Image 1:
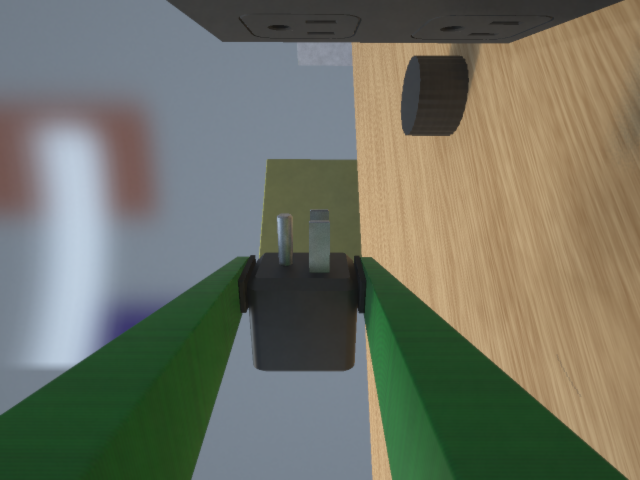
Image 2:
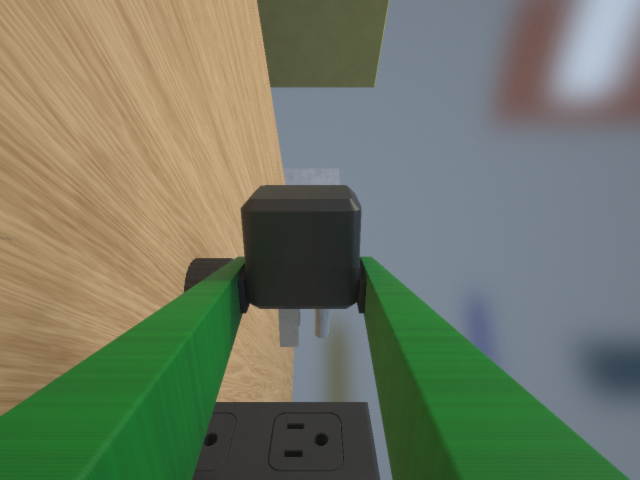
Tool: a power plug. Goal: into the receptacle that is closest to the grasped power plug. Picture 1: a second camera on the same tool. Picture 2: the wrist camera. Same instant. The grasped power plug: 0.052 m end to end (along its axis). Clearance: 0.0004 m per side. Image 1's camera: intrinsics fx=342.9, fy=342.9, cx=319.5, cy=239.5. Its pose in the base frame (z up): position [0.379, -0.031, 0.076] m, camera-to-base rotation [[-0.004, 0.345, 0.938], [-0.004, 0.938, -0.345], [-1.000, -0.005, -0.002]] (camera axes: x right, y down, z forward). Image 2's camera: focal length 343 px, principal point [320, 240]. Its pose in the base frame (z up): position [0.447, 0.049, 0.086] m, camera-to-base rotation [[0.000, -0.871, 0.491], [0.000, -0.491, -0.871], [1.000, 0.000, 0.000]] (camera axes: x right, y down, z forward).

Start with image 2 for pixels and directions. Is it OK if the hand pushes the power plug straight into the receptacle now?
Yes. It's lined up and straight, so slide it straight in.
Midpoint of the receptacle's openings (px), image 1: [301, 27]
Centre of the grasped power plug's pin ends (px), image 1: [303, 214]
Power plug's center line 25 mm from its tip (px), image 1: [304, 285]
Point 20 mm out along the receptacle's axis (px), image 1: [302, 109]
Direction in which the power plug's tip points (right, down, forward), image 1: [0.00, -0.94, -0.35]
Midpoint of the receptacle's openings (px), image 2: [306, 439]
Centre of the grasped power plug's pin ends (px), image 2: [305, 335]
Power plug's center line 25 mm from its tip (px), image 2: [304, 271]
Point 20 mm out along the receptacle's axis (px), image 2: [305, 401]
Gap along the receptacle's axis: 51.1 mm
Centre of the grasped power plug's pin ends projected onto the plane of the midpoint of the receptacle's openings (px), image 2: [307, 439]
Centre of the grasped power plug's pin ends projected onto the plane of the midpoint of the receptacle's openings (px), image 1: [301, 27]
